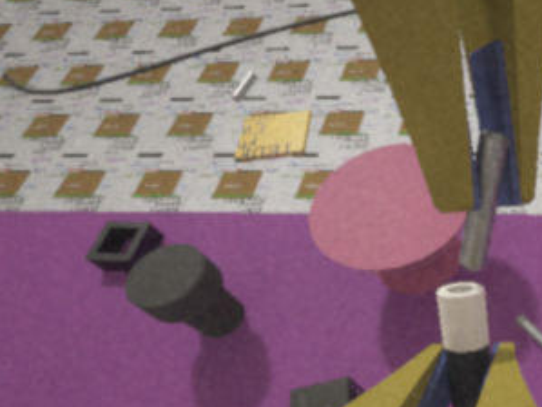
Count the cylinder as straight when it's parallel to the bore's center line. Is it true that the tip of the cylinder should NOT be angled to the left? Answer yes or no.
yes
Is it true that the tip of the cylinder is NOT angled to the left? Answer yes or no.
no
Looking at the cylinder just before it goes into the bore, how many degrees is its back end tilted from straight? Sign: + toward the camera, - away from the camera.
+5°
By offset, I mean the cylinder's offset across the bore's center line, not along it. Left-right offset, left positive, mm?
-3 mm
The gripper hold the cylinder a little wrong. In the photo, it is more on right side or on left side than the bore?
Right side
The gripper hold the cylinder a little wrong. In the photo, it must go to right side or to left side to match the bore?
Left side
